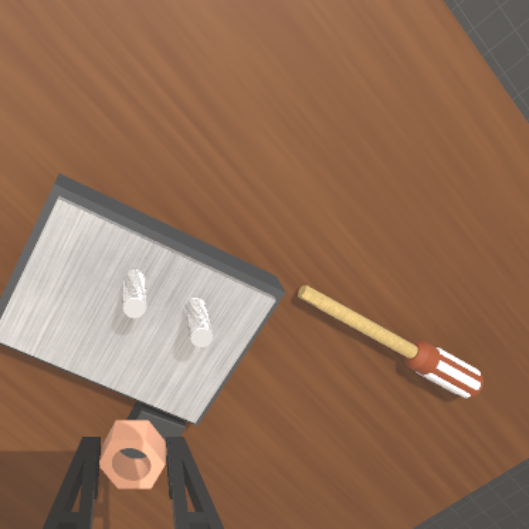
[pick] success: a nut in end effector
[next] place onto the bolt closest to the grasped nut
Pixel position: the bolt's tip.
(134, 308)

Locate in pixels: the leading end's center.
(135, 443)

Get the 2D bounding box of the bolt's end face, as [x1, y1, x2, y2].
[122, 297, 146, 318]

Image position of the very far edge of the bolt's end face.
(134, 318)

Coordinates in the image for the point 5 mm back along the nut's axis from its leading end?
(132, 455)

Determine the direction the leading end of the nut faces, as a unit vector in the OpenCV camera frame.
[0.12, -0.33, 0.94]

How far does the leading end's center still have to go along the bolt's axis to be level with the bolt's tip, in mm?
77 mm

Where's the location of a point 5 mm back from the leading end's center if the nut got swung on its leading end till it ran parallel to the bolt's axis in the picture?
(135, 456)

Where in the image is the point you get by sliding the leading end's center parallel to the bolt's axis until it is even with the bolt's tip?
(134, 311)

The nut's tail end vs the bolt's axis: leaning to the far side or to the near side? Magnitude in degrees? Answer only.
near side, 2 degrees

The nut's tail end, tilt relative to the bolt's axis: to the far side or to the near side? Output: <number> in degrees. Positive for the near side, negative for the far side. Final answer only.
2

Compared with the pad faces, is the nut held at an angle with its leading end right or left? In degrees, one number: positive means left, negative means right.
-7

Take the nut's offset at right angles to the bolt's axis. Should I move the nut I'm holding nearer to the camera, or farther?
I should move it nearer.

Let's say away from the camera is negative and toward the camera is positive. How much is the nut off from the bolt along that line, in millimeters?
-2 mm

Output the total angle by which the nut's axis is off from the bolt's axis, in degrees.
7 degrees

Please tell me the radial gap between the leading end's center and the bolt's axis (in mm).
2 mm
